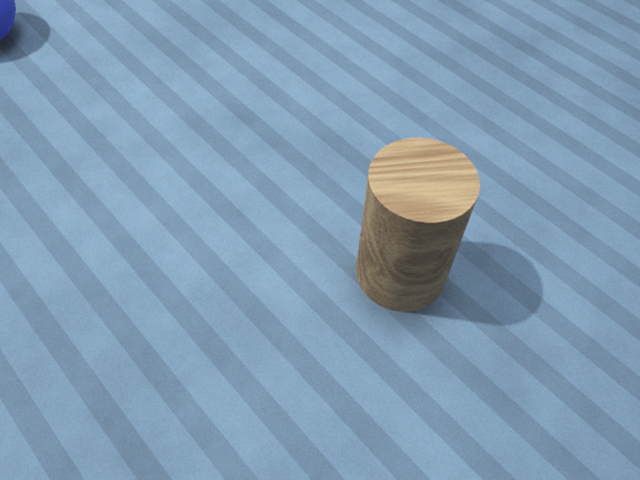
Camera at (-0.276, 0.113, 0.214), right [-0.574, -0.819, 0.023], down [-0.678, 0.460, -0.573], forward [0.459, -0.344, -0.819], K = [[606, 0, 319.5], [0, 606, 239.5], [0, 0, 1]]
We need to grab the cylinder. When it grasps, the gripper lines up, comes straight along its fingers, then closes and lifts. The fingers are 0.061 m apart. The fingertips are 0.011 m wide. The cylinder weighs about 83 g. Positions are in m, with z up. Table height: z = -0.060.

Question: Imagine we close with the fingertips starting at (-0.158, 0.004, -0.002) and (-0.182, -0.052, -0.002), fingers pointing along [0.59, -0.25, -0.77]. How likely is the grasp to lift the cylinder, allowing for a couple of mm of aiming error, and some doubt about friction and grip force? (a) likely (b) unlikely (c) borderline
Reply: a
